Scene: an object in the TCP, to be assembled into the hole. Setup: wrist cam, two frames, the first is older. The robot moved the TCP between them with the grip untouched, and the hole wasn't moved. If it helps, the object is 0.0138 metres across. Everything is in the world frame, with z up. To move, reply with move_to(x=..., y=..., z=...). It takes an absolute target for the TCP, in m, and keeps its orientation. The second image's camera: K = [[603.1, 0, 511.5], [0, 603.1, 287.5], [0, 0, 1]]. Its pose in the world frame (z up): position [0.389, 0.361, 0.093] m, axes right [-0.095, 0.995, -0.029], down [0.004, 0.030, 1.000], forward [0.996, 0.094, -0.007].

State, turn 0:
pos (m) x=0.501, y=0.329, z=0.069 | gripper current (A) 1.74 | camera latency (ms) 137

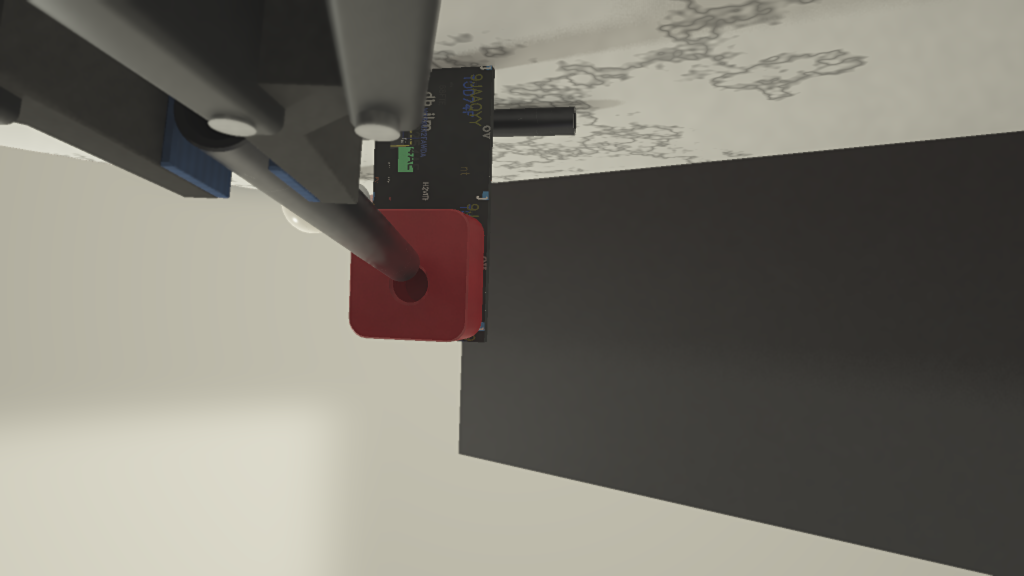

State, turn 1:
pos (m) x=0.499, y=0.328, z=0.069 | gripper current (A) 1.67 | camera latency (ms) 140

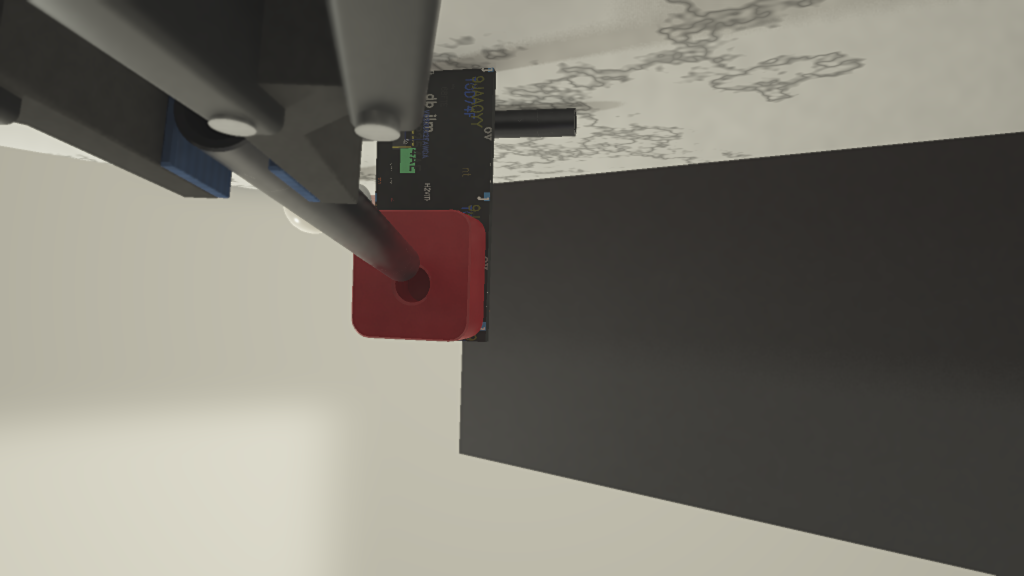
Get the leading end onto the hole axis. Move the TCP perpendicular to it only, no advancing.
move_to(x=0.499, y=0.328, z=0.077)
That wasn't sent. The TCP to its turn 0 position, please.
move_to(x=0.501, y=0.329, z=0.069)
